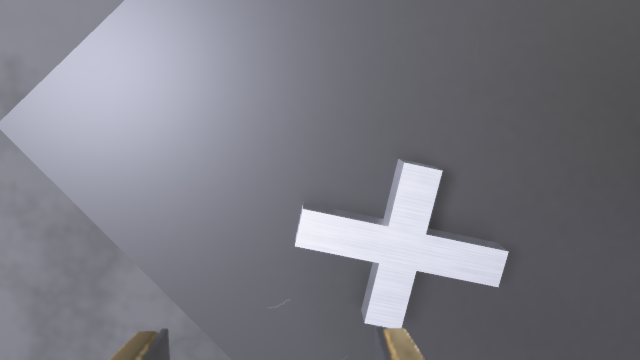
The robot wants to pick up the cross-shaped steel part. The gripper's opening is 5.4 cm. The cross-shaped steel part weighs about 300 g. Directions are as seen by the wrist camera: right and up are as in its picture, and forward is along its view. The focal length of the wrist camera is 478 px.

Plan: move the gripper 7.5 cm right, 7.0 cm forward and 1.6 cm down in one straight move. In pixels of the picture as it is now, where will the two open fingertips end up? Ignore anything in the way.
(405, 332) and (536, 330)

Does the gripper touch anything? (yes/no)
no

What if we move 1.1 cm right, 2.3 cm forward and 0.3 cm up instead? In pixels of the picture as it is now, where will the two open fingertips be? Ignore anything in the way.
(228, 320) and (401, 318)

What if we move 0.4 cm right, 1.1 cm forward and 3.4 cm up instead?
(195, 224) and (382, 222)

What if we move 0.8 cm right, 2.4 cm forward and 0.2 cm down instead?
(219, 336) and (391, 334)

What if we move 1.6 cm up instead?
(170, 295) and (374, 292)
